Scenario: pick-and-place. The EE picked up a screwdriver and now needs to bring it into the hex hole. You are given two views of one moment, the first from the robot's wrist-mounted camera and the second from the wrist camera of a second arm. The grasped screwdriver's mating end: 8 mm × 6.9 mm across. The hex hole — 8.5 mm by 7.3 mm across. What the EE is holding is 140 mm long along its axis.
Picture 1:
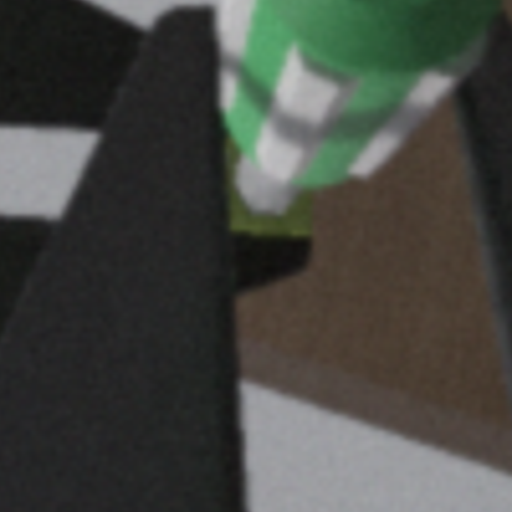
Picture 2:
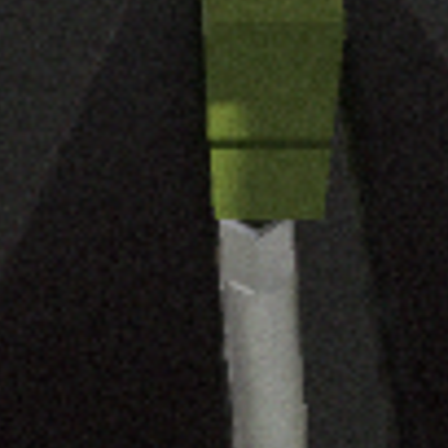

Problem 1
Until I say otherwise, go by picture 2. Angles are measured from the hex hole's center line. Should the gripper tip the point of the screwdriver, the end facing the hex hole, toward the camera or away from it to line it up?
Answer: Away from it

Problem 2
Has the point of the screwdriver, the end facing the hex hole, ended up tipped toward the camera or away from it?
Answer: Toward the camera

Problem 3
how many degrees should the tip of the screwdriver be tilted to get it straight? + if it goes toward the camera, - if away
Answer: -3°

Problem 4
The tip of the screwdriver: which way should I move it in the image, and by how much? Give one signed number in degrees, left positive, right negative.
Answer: -5°

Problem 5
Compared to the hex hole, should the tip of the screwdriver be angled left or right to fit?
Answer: Right.
